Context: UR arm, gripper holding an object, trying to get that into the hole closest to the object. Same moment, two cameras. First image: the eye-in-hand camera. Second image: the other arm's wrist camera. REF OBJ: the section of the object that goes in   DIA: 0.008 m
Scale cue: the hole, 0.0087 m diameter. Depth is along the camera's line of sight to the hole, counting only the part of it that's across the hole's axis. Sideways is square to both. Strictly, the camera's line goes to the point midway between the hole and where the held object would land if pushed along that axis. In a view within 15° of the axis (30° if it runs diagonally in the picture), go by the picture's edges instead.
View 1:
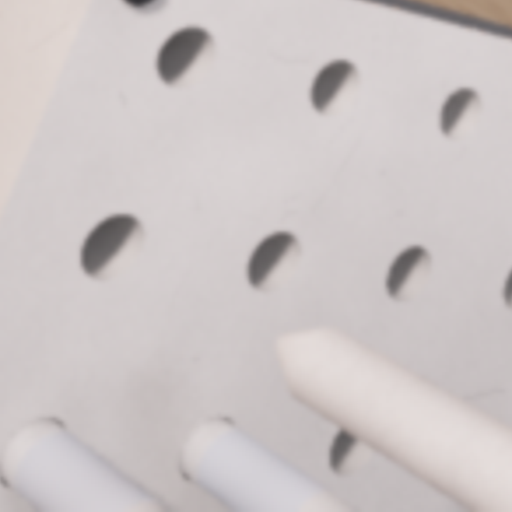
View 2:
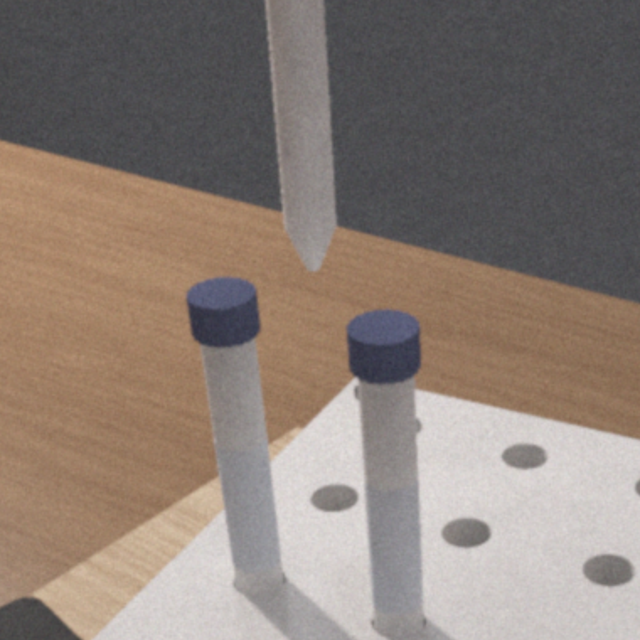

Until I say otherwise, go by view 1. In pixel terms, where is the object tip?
(283, 343)
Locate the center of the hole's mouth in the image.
(113, 246)
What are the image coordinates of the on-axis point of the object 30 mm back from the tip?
(444, 440)
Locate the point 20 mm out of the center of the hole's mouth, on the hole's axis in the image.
(185, 288)
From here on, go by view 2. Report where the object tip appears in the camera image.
(313, 268)
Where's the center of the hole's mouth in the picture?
(334, 498)
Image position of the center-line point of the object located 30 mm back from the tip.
(300, 79)
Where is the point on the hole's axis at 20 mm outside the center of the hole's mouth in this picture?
(326, 401)
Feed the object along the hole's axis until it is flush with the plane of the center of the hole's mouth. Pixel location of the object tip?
(332, 496)
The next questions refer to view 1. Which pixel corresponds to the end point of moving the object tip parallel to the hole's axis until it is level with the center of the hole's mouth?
(110, 243)
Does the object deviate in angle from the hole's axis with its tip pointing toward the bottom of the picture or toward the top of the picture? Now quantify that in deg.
Up, 0.6°
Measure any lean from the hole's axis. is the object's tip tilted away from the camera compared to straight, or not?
no
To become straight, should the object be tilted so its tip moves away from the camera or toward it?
It should be tilted so its tip moves away from the camera.
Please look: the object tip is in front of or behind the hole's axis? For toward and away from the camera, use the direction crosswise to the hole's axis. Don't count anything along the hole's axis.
In front
